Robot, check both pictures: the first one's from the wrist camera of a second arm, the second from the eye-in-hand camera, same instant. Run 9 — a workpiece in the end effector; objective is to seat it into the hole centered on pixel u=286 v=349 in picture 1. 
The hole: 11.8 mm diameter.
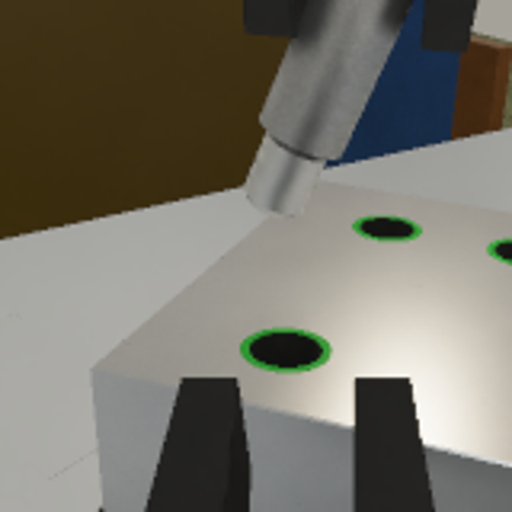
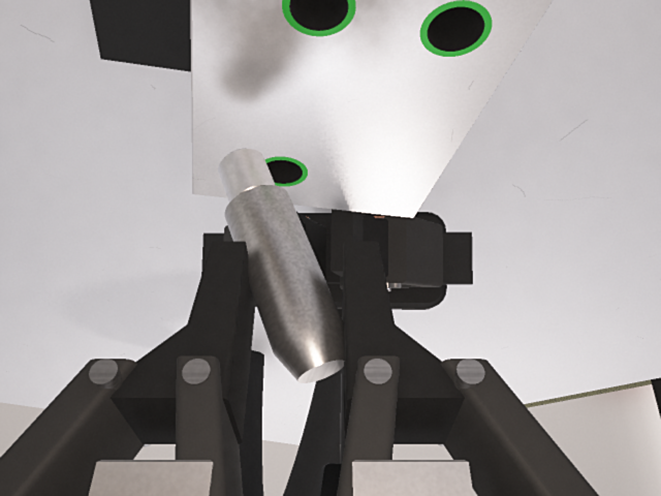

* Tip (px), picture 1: [269, 206]
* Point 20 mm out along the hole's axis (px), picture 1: [289, 232]
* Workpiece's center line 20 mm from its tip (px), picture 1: [315, 103]
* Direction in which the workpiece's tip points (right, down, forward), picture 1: [-0.42, 0.76, 0.49]
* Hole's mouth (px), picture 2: [282, 172]
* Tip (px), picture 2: [239, 159]
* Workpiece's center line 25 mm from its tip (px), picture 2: [273, 246]
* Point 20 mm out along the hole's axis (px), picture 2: [279, 233]
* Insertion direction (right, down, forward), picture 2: [0.00, -0.88, 0.47]
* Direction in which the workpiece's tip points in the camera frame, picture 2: [-0.36, -0.82, 0.45]
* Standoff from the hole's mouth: 14 mm
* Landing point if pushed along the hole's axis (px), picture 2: [243, 113]
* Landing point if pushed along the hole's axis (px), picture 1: [268, 280]

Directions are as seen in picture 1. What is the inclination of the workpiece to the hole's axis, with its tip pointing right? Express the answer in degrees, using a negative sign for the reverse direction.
-21

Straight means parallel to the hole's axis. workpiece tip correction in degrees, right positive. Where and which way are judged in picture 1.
21

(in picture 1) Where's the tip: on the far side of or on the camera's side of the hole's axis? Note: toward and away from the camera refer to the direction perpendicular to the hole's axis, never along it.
Far side

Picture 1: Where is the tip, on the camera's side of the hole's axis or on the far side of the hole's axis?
Far side

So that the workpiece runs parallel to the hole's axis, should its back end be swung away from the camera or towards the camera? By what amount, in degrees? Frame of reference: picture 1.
3 degrees away

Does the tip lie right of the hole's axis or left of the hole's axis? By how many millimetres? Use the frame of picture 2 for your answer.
11 mm left

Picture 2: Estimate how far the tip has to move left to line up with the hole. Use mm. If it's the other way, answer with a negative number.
-11

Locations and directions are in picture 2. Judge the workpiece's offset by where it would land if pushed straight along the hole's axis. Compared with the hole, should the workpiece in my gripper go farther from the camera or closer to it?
It should go farther from the camera.

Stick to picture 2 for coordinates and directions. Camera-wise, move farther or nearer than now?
Farther
